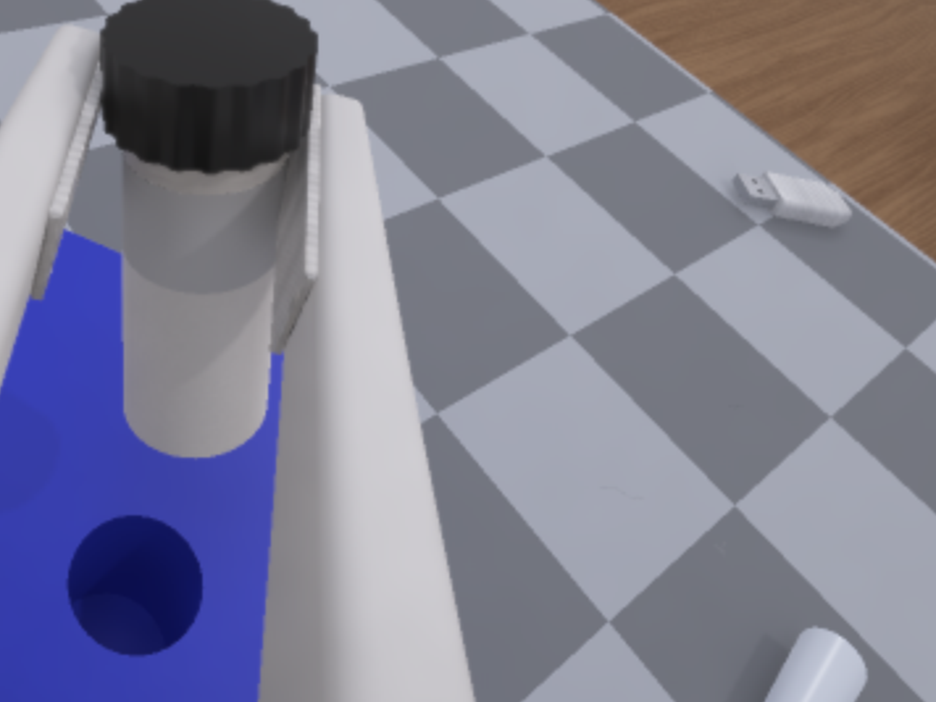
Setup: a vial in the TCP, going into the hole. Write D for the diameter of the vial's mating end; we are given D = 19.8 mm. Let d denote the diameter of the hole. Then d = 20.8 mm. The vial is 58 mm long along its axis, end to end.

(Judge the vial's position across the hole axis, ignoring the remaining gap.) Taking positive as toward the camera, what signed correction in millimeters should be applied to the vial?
+6 mm

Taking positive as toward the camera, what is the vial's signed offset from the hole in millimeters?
-6 mm

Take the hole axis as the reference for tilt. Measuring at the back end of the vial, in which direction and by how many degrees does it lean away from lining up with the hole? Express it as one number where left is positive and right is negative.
+14°

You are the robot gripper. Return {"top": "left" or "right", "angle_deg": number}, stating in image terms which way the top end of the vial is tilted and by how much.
{"top": "left", "angle_deg": 14}

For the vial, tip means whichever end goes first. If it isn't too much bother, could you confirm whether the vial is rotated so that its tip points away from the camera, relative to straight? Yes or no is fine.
No

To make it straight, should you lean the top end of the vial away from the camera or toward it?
toward
